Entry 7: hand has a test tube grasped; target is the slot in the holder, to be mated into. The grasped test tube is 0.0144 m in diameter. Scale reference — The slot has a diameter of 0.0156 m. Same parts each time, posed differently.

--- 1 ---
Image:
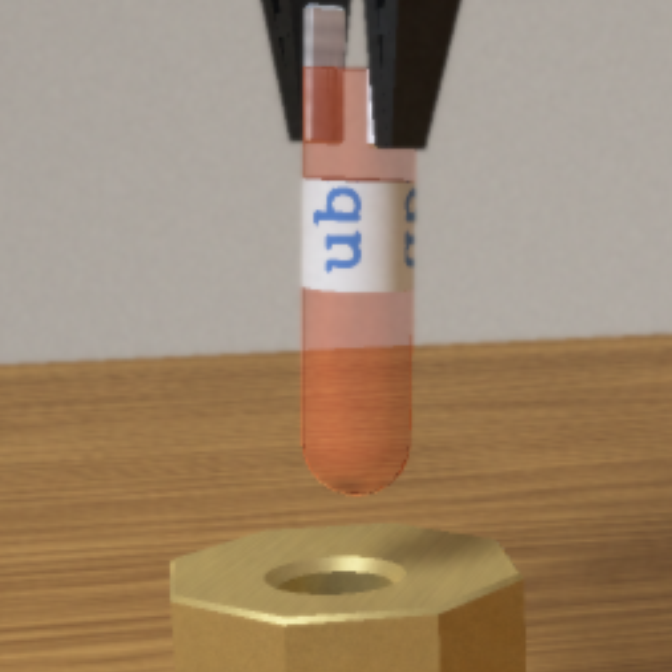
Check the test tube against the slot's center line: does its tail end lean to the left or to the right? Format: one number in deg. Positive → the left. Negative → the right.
-3
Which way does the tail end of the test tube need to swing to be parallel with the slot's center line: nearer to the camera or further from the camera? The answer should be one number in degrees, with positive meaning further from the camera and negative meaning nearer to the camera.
-2
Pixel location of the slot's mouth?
[335, 575]
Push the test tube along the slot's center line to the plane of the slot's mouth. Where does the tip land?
[358, 572]

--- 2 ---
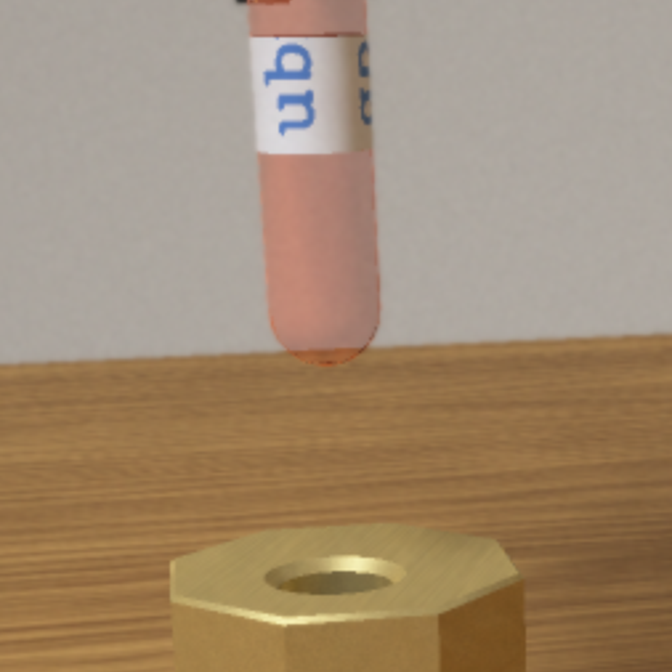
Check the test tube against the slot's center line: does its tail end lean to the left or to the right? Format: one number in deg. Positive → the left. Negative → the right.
1
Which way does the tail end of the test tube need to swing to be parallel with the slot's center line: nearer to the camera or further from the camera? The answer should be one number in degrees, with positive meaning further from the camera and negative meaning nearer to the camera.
2
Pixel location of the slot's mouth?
[335, 575]
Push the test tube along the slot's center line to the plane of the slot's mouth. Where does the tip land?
[336, 575]

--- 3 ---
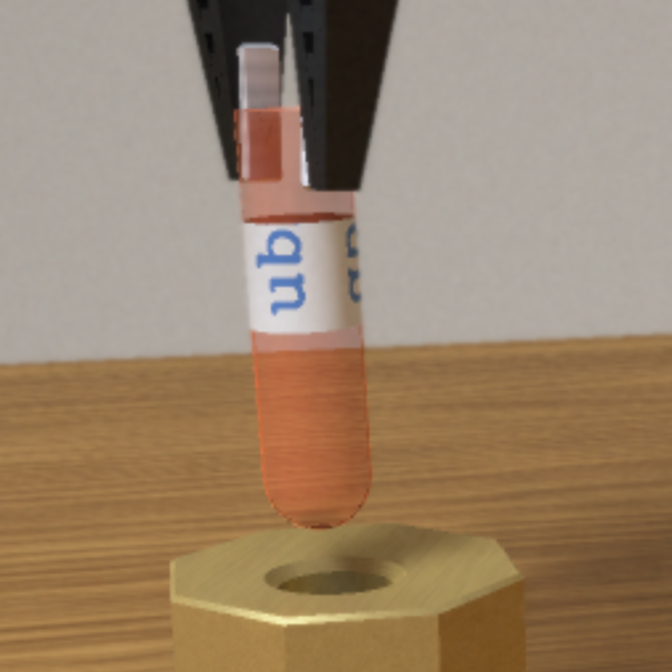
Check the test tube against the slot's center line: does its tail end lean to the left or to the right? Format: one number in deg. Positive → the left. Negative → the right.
2
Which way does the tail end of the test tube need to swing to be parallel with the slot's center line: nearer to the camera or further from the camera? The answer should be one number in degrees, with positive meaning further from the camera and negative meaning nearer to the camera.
0
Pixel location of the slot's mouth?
[335, 575]
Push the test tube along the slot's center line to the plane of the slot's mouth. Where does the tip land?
[323, 570]

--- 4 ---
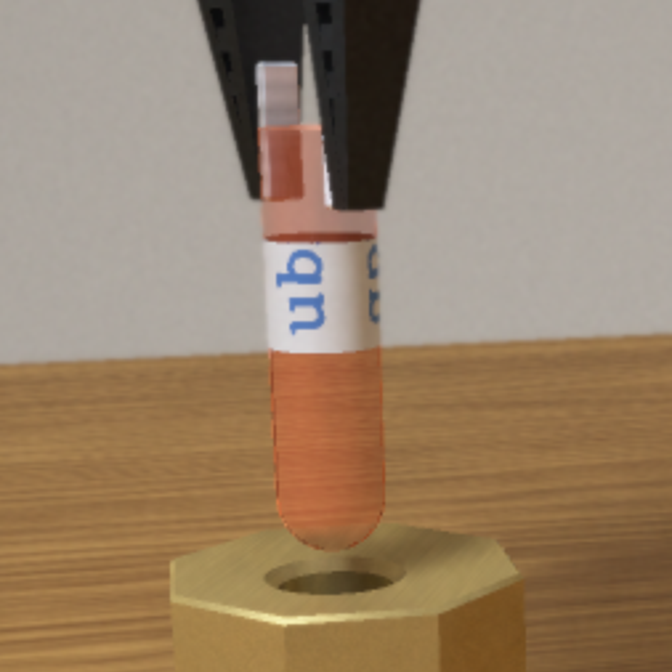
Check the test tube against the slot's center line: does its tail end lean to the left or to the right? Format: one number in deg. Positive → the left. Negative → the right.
0
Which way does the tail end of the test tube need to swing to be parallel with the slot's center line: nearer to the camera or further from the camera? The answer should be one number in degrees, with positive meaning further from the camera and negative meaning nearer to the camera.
0
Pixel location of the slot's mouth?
[335, 575]
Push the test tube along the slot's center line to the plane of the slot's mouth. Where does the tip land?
[334, 575]

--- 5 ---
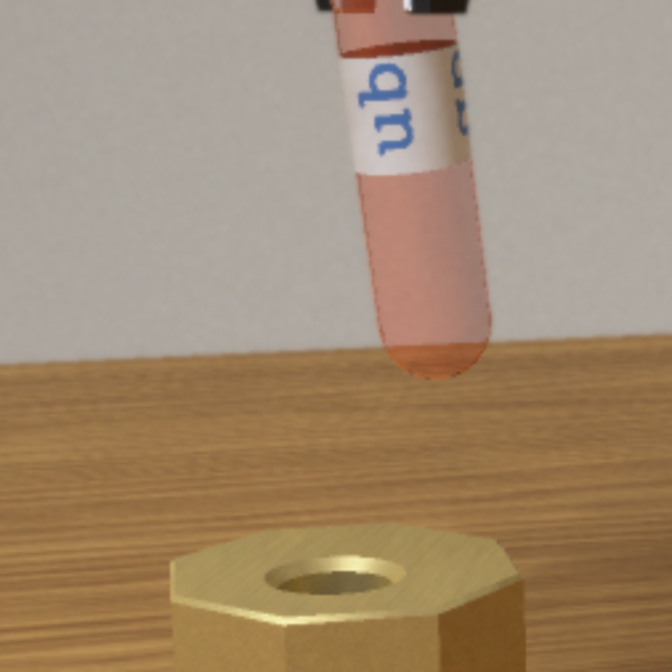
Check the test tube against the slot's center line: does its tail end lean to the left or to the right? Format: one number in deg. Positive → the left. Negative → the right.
6
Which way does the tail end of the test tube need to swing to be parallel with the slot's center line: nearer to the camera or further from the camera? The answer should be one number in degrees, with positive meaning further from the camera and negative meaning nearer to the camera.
6
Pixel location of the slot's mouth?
[335, 575]
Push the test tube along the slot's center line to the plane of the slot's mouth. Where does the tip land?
[447, 579]

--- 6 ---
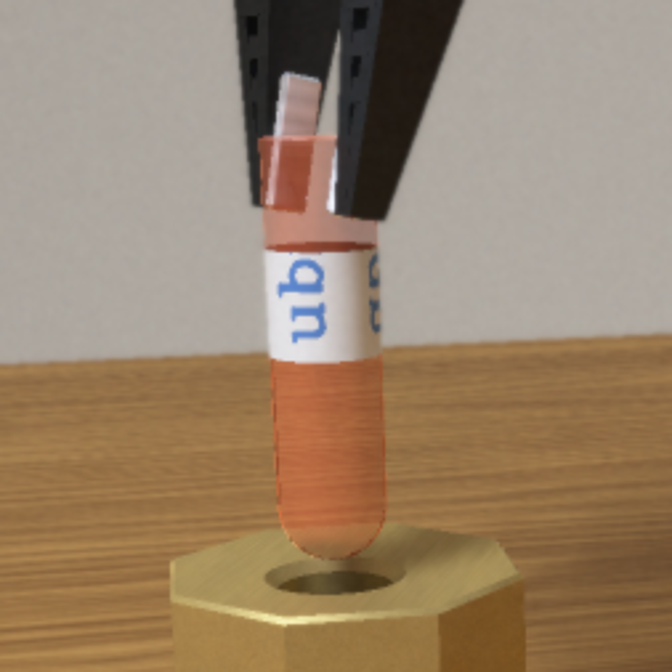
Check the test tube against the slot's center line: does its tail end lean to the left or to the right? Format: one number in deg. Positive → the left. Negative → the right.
0
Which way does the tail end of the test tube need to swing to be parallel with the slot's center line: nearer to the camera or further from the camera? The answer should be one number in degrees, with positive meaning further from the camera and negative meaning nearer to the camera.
0
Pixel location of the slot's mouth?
[335, 575]
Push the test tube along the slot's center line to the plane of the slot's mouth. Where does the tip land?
[335, 575]

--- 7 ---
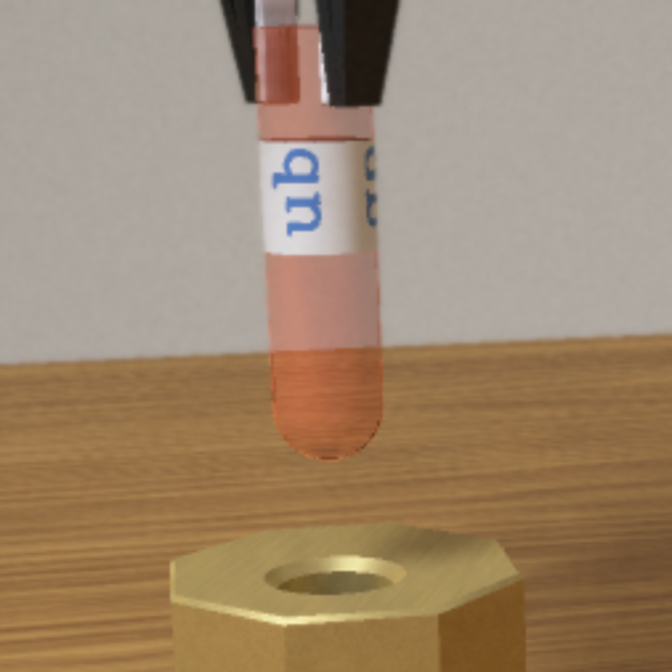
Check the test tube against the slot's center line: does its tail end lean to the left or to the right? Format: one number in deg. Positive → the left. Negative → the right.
0
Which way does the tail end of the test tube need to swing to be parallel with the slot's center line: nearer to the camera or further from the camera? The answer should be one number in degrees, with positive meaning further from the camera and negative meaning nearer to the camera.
0
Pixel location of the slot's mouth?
[335, 575]
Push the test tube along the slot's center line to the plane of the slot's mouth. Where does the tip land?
[335, 575]

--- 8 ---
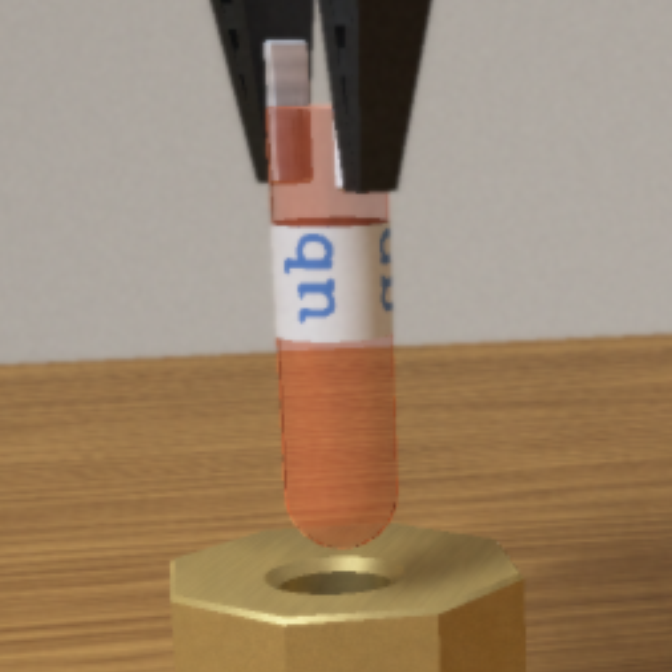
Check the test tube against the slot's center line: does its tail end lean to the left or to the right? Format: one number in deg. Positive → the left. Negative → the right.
0
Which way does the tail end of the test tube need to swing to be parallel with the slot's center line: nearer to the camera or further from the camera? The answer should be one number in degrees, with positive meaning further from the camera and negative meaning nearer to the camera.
0
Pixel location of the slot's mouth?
[335, 575]
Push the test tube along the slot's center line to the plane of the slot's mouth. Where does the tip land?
[345, 594]
